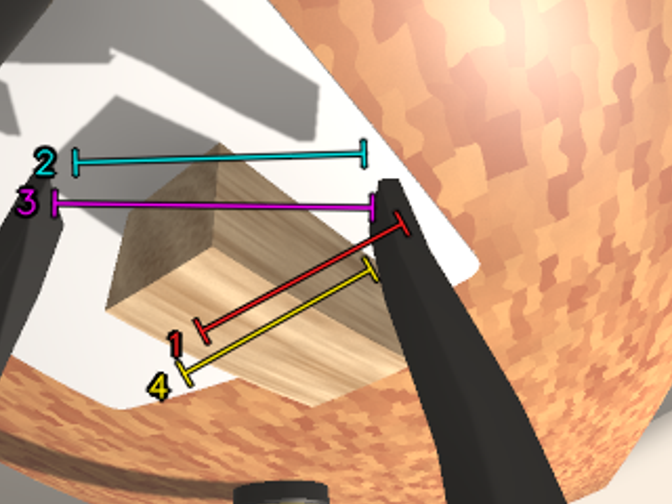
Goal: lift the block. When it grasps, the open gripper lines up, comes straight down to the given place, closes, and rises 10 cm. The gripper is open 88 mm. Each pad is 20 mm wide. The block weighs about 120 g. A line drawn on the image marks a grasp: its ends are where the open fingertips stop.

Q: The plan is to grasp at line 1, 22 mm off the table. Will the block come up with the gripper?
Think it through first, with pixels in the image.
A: Open fingertips: (201, 331) and (402, 223)
Way in: clear.
The fingers overlap it by 21 mm from their tips.
Width at the pads: 46 mm
Once gripped, the pads press on it head-on.
Weight: about 120 g
Center of mass: (272, 295), 2 mm horizontally from the middle of where it's gripped
The pads can hold that.
Answer: Yes
